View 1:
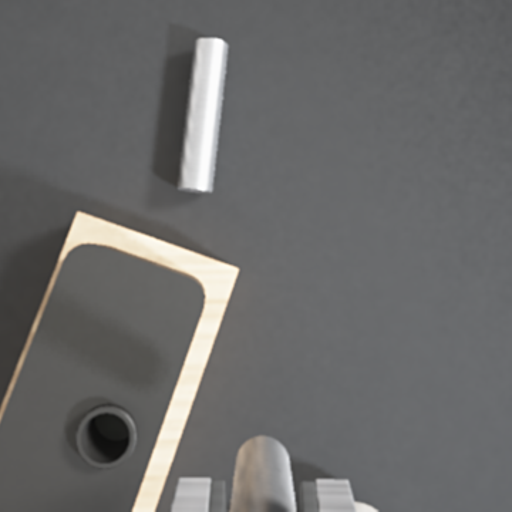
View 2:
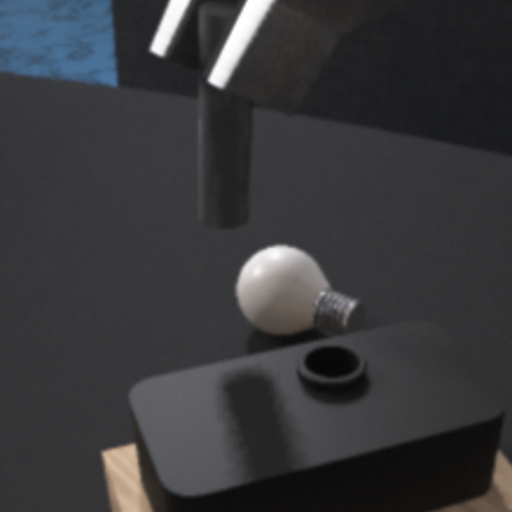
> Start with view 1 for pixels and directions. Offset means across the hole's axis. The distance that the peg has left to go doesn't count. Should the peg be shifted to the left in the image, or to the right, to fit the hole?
It should be shifted to the left.

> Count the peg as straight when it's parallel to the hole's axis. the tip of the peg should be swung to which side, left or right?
left

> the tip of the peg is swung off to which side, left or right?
right

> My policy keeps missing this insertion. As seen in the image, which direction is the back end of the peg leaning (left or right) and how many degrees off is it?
Left, 5 degrees

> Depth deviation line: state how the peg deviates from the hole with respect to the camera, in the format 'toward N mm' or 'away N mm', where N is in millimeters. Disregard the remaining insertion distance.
toward 5.7 mm

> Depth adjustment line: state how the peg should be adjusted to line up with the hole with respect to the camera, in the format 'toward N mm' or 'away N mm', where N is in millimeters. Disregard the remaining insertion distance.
away 5.7 mm
